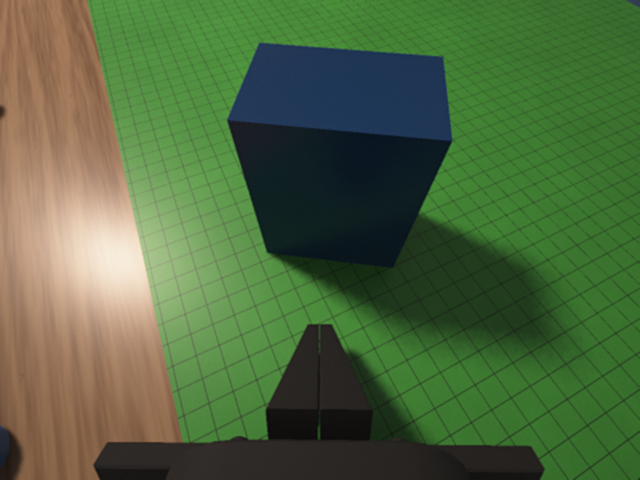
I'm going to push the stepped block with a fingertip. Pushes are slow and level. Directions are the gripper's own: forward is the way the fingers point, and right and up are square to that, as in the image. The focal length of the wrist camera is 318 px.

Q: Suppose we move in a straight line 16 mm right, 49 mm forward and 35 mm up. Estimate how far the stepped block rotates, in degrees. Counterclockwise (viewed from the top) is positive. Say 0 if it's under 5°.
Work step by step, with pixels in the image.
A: The push goes from [319, 336] to [354, 206].
In the image, it goes mostly up.
The center of mass is at [340, 156]. Projected to the push's height, it's at [338, 186].
The push's line passes right of the center of mass.
Pushing up, right of the center of mass, turns it counterclockwise.
Answer: 10

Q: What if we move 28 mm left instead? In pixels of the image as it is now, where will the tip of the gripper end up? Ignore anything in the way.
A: [244, 336]

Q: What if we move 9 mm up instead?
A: [319, 317]

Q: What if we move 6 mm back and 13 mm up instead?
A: [319, 318]
